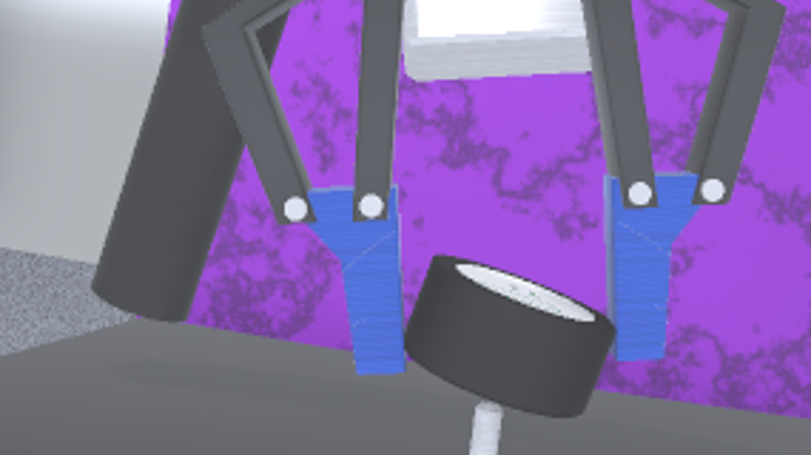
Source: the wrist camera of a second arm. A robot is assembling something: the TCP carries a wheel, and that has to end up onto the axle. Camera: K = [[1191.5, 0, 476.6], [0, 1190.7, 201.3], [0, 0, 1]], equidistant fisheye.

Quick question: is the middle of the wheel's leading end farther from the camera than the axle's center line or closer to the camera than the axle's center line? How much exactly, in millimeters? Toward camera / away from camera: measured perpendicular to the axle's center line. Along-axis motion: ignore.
Can't tell exactly from this view: somewhere between 5.0 mm closer and 7.0 mm farther. A closer look or another angle would help.

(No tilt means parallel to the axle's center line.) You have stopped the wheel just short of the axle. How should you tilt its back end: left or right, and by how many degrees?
Left, 14°

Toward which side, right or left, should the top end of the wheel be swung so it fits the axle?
left
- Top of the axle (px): (489,402)
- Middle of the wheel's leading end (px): (492,377)
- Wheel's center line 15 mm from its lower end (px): (518,312)
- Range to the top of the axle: 24.9 cm
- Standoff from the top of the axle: 5.0 mm
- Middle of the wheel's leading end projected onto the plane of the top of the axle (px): (489,401)
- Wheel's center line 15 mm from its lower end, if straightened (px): (501,307)
